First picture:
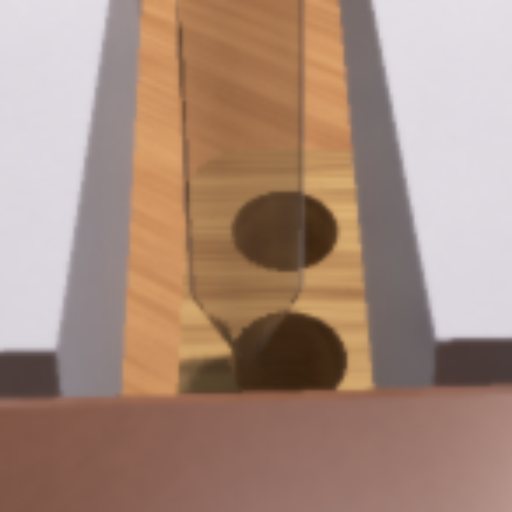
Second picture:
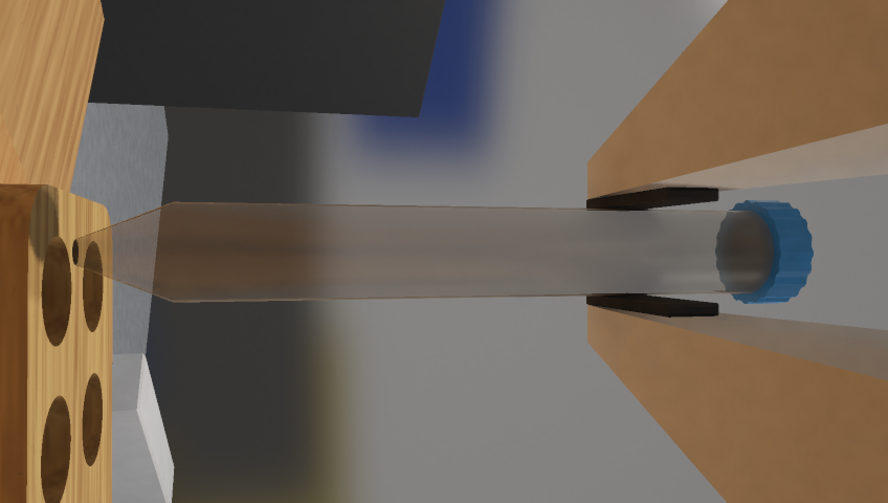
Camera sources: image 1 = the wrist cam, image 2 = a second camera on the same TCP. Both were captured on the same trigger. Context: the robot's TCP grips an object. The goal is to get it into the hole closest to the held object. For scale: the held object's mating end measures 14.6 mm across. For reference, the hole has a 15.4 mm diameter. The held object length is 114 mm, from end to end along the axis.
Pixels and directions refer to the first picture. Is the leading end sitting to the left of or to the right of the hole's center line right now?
Left

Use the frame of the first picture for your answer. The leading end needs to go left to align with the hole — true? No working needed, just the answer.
No
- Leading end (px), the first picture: (246, 348)
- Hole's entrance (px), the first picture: (288, 358)
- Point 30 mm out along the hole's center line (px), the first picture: (288, 192)
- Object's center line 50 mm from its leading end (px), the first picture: (241, 52)
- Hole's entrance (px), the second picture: (57, 291)
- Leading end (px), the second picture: (75, 252)
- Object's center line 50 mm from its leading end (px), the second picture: (422, 252)
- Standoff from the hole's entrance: 2 mm
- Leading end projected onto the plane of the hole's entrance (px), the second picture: (57, 252)
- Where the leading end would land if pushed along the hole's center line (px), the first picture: (247, 359)
